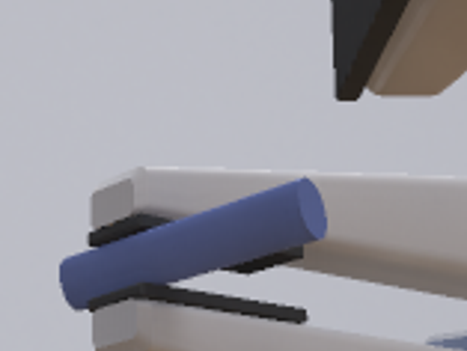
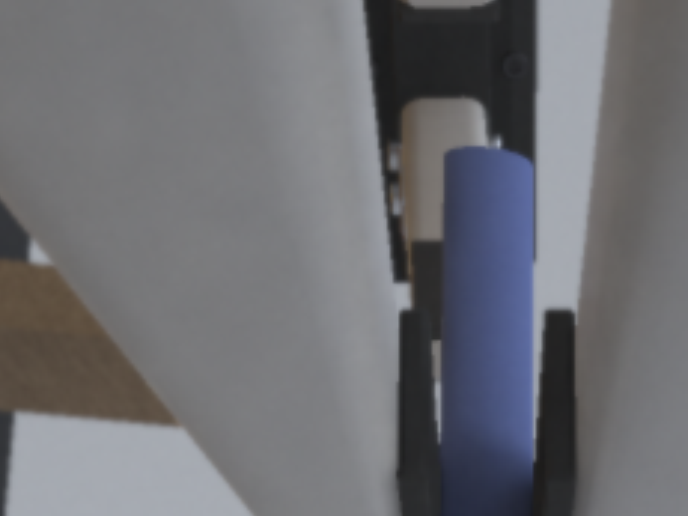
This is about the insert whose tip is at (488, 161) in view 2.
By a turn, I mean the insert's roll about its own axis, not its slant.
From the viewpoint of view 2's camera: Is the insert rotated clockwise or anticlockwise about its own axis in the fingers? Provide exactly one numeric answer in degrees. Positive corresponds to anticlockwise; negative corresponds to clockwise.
-17
